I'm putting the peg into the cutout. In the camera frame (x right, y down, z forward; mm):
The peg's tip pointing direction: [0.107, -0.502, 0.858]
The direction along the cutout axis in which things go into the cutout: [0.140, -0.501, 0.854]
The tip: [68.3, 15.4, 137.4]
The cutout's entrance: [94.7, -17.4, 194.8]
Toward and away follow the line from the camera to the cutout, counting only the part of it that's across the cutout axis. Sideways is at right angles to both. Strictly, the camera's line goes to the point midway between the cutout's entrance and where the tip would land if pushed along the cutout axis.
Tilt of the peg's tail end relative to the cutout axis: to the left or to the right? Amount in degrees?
Right, 2°

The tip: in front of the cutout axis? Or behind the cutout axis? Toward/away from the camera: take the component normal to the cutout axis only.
In front

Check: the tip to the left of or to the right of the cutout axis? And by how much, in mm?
Left, 13 mm
